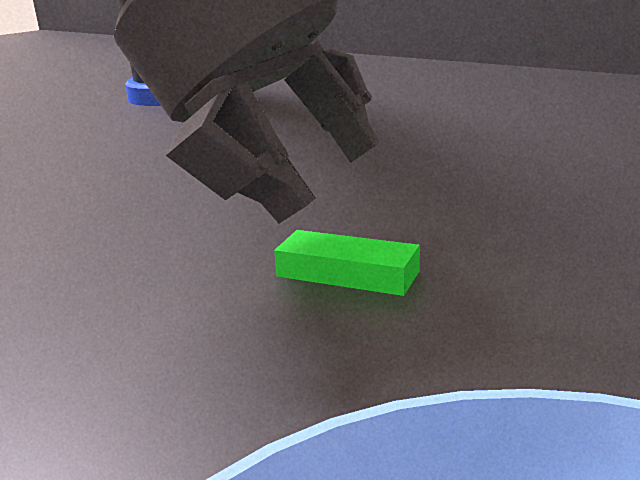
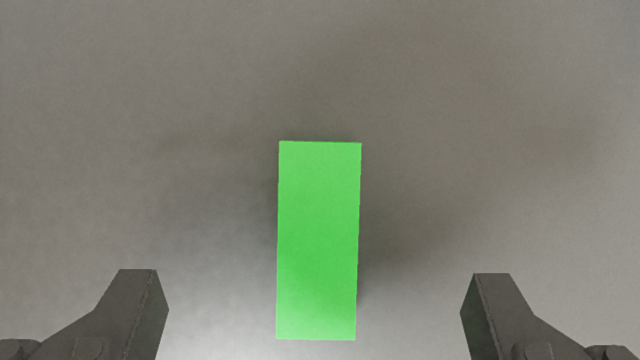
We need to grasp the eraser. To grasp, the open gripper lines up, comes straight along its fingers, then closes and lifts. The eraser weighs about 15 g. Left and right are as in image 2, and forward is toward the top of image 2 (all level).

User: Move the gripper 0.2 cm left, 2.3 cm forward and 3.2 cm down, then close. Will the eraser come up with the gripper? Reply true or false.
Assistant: true

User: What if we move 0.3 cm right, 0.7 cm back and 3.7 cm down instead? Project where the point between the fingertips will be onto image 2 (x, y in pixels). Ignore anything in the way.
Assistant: (324, 275)

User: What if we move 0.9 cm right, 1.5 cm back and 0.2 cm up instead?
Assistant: (354, 358)

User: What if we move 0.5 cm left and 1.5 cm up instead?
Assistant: (288, 317)
